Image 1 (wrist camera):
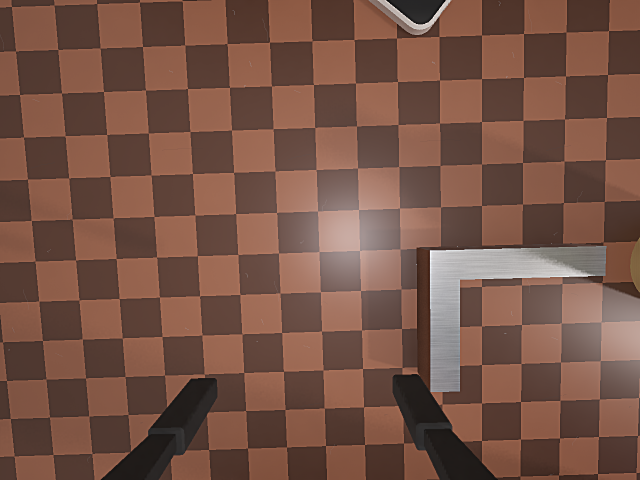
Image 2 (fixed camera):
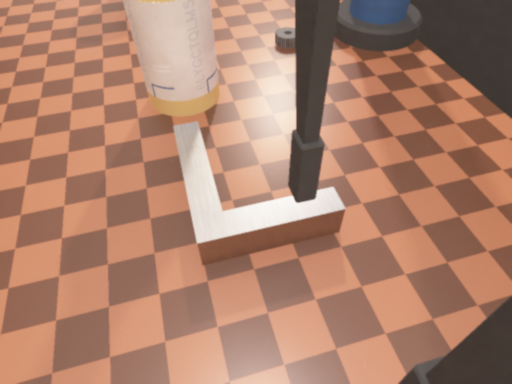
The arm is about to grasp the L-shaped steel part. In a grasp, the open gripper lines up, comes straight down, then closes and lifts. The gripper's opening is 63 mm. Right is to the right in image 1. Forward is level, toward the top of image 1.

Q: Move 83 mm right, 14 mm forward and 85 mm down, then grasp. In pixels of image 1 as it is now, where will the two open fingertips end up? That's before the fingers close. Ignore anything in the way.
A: (389, 292) and (485, 291)

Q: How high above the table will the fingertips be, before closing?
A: 4 mm

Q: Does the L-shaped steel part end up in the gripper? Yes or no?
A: Yes
